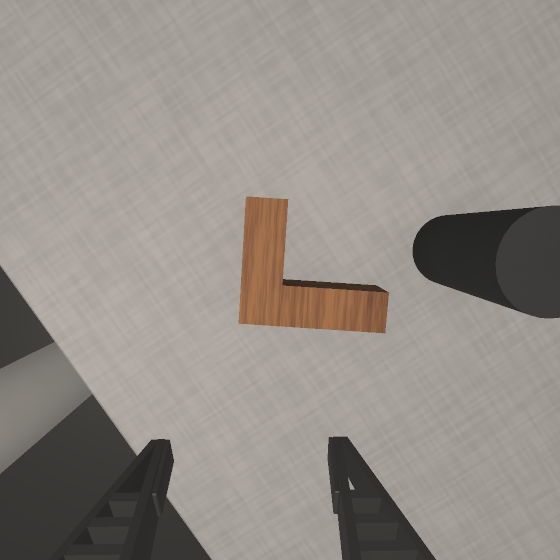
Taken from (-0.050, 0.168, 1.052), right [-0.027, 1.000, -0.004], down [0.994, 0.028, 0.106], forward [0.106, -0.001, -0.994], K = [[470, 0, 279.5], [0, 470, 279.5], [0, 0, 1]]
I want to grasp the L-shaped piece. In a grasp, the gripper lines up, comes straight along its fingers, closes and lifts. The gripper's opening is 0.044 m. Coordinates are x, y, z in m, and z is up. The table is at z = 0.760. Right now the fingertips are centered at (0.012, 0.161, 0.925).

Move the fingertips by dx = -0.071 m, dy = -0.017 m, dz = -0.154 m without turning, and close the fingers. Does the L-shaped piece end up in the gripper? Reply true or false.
false
